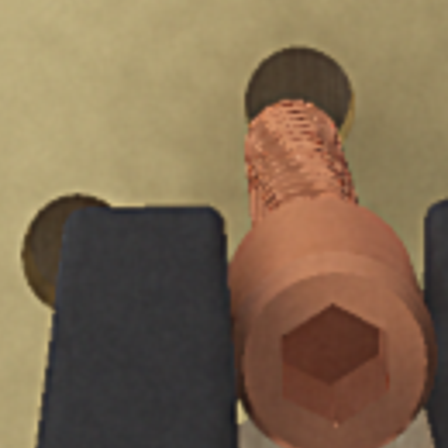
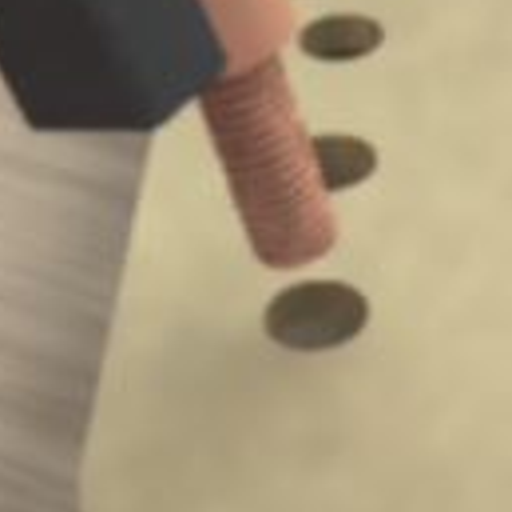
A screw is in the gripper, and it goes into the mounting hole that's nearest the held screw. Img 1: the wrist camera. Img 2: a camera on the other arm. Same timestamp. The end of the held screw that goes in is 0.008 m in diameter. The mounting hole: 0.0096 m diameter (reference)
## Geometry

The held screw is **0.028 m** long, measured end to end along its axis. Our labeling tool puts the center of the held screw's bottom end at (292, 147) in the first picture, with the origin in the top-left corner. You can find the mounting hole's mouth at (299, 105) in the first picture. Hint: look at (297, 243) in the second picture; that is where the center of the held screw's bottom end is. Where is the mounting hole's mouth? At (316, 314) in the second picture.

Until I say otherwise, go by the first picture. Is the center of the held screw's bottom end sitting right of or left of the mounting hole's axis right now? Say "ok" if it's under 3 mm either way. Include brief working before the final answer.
Tip at (292, 147), mounting hole at (299, 105)
Gap along the axis ≈ 6.7 mm
Pushed straight in, it lands at (288, 127)
Its miss has a component of 11.2 px left
Scale that way ≈ 11.65 px/mm
Offset = 11.2 / 11.65 = 1.0 mm
So: ok

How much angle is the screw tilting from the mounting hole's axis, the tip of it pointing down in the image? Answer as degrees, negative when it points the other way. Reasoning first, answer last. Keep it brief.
Tip at (292, 147)
20 mm back along its center line: (319, 287)
If it were straight, that would be at (304, 226)
The difference has a component of 63.0 px down in the image
At about 16.65 px/mm, that's 63.0 / 16.65 = 3.8 mm
Its tail end leans asin(3.8 / 20) = 11° that way, so its tip points up in the image
So: -11

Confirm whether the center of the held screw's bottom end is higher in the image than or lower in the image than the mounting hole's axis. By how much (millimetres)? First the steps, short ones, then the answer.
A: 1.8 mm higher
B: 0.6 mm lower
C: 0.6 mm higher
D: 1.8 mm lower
Tip at (292, 147), mounting hole at (299, 105)
Gap along the axis ≈ 6.7 mm
Pushed straight in, it lands at (288, 127)
Its miss has a component of 22.7 px down in the image
Scale that way ≈ 12.37 px/mm
Offset = 22.7 / 12.37 = 1.8 mm
So: D

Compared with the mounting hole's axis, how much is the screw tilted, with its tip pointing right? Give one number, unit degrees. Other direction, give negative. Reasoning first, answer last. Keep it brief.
Tip at (292, 147)
20 mm back along its center line: (319, 287)
If it were straight, that would be at (304, 226)
The difference has a component of 14.2 px right
At about 15.39 px/mm, that's 14.2 / 15.39 = 0.9 mm
Its tail end leans asin(0.9 / 20) = 3° that way, so its tip points left
So: -3
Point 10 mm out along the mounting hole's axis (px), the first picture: (305, 133)
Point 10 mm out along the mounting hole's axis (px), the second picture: (304, 226)
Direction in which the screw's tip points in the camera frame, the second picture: [0.21, 0.78, 0.59]
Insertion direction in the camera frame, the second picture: [0.02, 0.76, 0.65]
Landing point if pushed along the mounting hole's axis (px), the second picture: (305, 301)

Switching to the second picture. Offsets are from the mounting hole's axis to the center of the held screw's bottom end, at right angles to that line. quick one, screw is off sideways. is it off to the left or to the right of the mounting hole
to the left
